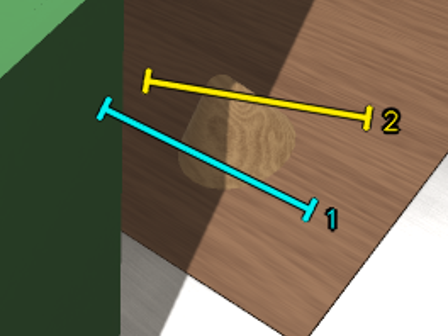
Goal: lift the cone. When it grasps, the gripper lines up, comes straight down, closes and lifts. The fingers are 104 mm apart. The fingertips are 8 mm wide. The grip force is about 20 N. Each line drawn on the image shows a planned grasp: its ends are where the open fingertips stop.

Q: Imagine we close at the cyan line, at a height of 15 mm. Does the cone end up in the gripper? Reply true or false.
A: false
